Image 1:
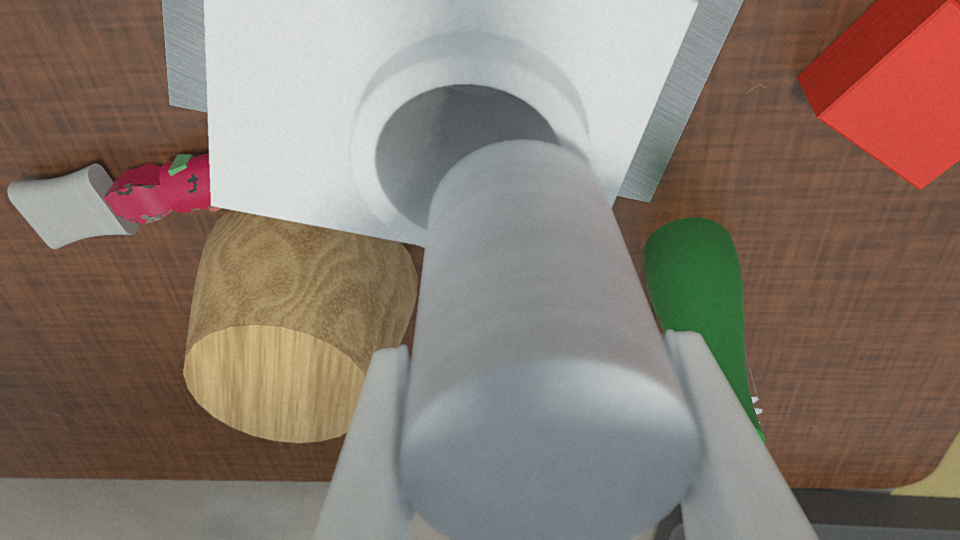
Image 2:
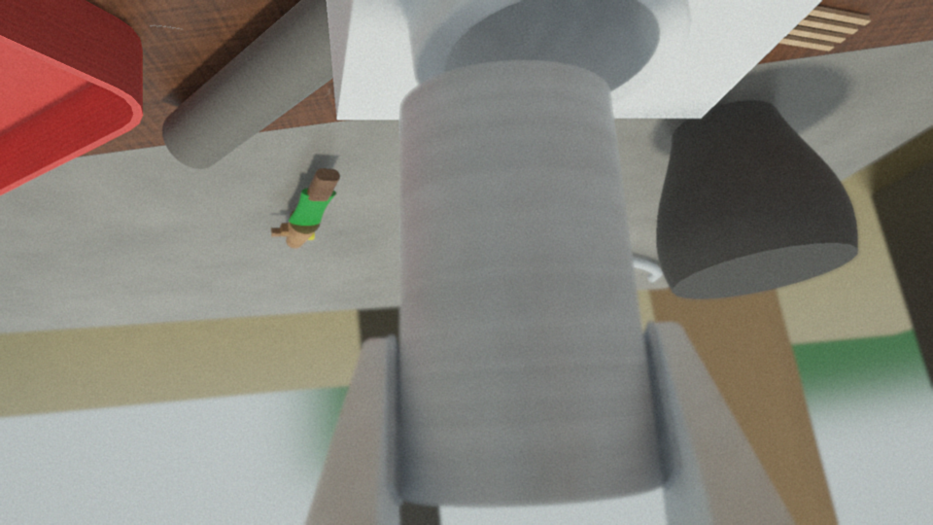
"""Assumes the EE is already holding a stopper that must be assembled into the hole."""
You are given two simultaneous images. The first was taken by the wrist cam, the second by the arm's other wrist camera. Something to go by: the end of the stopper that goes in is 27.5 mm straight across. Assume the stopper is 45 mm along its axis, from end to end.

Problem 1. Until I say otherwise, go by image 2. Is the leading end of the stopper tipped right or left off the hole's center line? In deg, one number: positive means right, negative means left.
6

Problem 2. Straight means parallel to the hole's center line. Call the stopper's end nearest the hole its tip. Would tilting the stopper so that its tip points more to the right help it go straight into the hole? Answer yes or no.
no

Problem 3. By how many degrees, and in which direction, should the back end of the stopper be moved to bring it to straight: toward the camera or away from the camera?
6°, toward the camera

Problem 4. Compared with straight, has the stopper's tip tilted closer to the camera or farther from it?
Closer to the camera.

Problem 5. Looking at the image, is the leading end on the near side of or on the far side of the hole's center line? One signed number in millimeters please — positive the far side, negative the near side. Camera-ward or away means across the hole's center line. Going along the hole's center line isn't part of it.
-4.7

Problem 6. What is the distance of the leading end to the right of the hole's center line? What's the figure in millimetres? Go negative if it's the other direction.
-6.9

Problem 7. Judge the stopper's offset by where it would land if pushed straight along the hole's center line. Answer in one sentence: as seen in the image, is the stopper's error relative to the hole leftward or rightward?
Its error is leftward.
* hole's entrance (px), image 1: (468, 168)
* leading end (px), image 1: (518, 221)
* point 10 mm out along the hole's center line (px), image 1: (464, 210)
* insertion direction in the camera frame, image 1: [0.05, -0.68, 0.73]
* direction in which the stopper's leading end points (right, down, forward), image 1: [-0.03, -0.59, 0.81]
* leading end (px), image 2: (504, 107)
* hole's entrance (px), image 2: (551, 60)
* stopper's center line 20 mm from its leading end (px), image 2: (515, 266)
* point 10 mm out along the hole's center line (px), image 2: (564, 128)
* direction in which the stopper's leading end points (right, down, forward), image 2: [-0.06, -0.98, 0.18]
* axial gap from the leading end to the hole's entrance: 8.0 mm
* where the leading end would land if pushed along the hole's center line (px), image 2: (495, 52)
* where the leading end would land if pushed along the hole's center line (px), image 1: (519, 187)
